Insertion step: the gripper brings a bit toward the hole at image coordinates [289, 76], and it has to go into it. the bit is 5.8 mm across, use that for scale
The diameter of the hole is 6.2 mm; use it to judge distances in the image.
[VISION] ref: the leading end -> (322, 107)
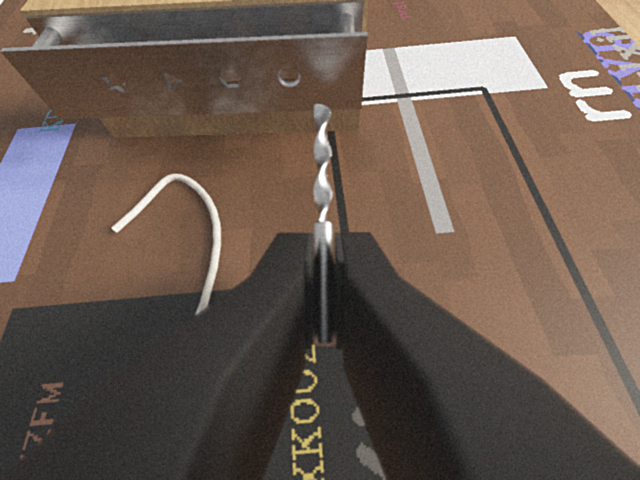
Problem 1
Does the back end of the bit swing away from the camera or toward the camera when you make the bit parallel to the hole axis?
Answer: Toward
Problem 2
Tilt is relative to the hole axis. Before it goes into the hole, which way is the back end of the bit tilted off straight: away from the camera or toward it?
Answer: The back end is tilted 10° away from the camera.
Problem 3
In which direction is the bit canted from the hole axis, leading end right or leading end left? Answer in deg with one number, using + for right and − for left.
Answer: -1
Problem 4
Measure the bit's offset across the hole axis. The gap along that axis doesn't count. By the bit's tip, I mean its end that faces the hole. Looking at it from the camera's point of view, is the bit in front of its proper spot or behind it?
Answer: behind
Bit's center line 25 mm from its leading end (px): (322, 175)
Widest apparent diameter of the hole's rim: 19 px
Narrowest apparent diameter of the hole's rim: 17 px
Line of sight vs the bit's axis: 49°
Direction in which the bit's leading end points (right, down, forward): [0.00, -0.94, 0.33]
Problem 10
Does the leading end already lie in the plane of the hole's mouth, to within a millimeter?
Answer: No
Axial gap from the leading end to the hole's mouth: 9.3 mm
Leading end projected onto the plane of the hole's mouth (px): (322, 89)
